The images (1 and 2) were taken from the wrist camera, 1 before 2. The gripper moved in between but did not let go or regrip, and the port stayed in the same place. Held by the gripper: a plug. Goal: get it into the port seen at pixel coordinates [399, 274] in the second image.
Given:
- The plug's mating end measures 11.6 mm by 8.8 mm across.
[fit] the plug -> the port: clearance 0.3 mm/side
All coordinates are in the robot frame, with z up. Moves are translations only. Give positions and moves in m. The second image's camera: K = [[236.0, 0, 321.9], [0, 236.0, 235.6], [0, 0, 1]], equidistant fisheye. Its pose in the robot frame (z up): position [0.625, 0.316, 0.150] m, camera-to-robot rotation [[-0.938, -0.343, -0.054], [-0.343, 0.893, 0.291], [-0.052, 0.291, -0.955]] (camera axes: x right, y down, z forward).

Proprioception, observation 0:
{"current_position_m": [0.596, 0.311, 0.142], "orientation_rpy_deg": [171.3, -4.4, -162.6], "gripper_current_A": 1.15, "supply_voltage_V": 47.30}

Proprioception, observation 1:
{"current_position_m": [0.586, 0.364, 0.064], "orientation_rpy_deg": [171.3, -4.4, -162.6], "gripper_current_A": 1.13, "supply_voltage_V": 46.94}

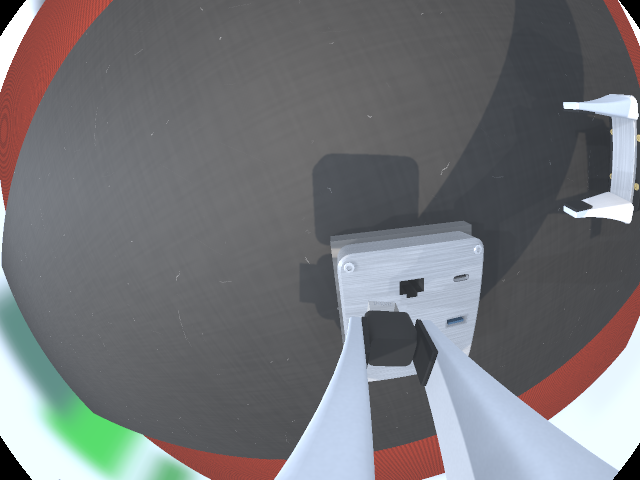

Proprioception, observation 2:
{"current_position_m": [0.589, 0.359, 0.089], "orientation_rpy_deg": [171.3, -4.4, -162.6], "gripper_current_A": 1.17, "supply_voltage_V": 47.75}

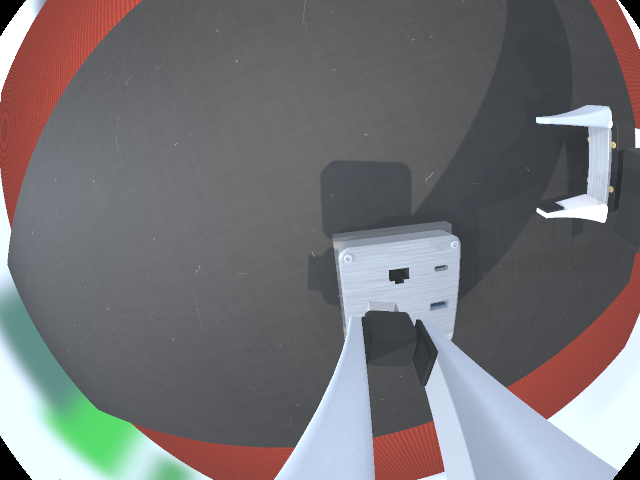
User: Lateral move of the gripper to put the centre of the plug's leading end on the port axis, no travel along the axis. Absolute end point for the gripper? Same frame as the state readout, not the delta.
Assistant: [0.573, 0.352, 0.089]

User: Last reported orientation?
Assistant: [171.3, -4.4, -162.6]
